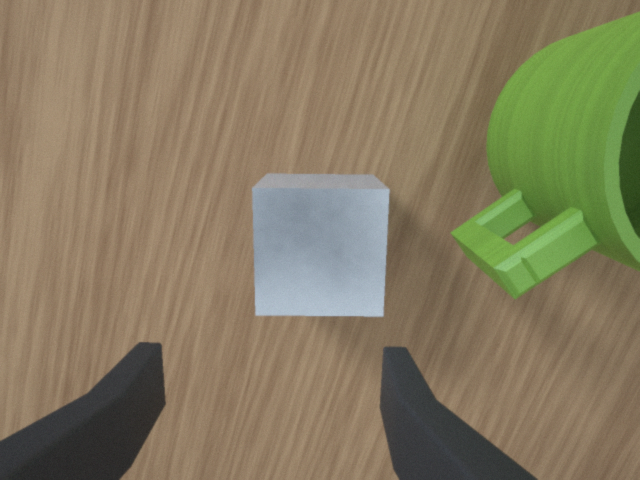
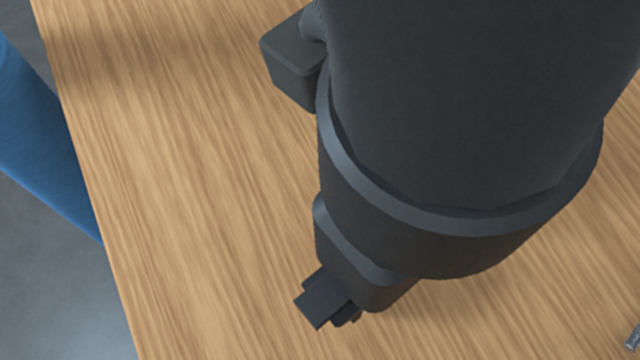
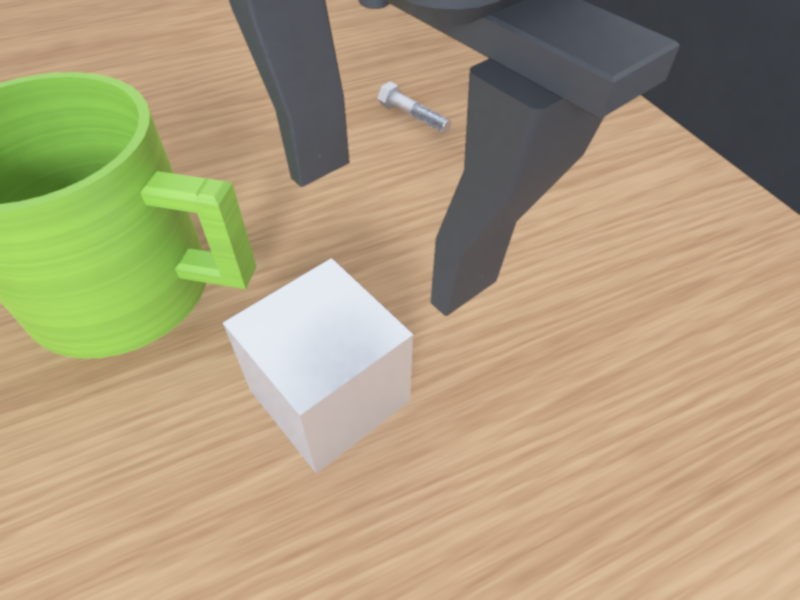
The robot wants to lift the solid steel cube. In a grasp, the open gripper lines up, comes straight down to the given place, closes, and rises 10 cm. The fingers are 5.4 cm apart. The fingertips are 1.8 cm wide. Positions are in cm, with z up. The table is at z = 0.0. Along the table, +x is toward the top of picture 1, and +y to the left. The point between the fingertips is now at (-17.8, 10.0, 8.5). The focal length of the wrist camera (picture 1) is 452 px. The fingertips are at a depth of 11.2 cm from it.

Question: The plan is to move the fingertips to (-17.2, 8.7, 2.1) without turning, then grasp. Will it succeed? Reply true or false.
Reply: true

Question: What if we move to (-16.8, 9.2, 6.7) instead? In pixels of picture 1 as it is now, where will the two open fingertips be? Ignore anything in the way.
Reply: (209, 308) and (399, 312)

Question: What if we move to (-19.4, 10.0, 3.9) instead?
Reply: (210, 345) and (362, 348)
